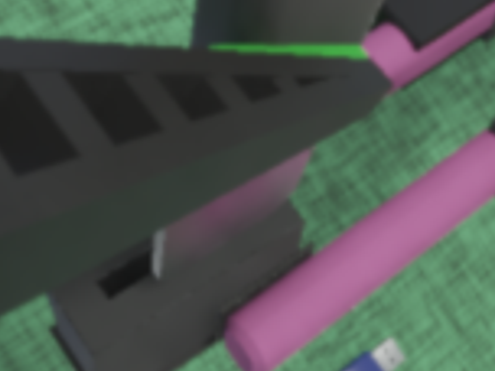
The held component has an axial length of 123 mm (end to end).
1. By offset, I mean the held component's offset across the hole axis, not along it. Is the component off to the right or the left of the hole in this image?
The right

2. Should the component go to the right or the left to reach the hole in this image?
The left

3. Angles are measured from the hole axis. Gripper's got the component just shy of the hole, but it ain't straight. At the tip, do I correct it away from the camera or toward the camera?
Toward

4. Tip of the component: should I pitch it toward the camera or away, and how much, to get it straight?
Toward, 5°

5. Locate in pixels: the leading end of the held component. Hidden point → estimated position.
(221, 242)

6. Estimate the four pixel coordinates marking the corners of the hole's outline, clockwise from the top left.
(96, 281), (239, 194), (251, 210), (108, 299)

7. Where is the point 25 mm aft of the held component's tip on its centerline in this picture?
(234, 198)

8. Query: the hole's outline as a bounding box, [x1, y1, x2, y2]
[96, 194, 251, 299]

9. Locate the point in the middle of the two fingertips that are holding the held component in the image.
(312, 21)

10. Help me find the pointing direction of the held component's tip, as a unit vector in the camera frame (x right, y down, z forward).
[-0.28, 0.41, 0.87]

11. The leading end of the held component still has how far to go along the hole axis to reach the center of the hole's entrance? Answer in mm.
2 mm

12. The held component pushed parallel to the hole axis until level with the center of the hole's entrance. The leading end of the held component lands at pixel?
(221, 247)
